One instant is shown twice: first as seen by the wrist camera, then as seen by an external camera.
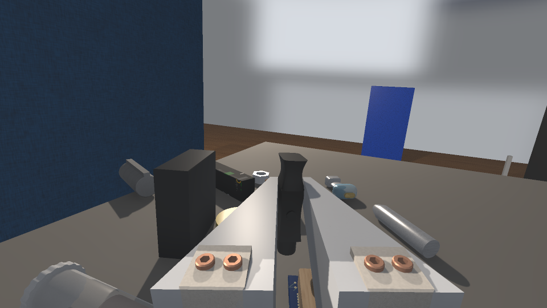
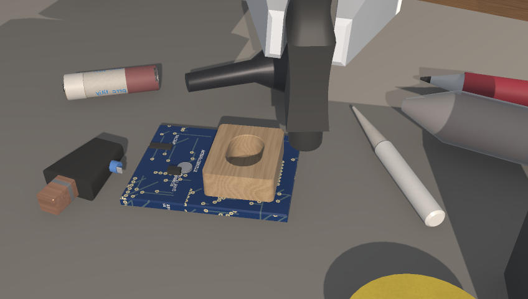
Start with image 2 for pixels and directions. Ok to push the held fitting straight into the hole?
Not yet. Tilt the held fitting's rear end 3 degrees away from the camera, pivoting on its tip. Twist it 9 degrees clockwise, as seen from its rear end. Move the held fitting 24.4 mm left and 17.4 mm away from the camera. Then slide it straight in.

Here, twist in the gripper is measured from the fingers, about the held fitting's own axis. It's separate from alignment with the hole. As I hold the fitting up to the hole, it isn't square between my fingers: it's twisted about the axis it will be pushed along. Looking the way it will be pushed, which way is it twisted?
Counterclockwise

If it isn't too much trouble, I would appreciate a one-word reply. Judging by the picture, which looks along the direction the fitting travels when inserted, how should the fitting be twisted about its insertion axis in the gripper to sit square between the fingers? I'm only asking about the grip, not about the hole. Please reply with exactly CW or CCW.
CW

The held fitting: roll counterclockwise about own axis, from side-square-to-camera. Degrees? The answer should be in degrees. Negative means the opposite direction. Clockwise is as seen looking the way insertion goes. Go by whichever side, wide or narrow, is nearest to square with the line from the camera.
5
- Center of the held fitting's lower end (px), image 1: (285, 247)
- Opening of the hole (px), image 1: (322, 288)
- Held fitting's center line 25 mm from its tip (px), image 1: (287, 215)
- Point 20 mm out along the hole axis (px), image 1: (325, 263)
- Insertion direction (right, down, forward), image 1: [-0.06, 0.97, 0.24]
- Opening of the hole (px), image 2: (245, 149)
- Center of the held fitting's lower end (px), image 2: (304, 135)
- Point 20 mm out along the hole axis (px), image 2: (243, 111)
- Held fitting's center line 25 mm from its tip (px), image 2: (307, 81)
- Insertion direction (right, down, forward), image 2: [0.00, 0.80, 0.60]
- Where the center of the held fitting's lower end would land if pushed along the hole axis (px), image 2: (302, 175)
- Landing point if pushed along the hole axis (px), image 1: (283, 271)

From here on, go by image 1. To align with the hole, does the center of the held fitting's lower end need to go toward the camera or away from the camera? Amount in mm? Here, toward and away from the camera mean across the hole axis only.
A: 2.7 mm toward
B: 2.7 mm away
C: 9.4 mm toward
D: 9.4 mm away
C

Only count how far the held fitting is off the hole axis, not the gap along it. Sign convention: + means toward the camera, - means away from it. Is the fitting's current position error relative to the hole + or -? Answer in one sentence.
The error is -.
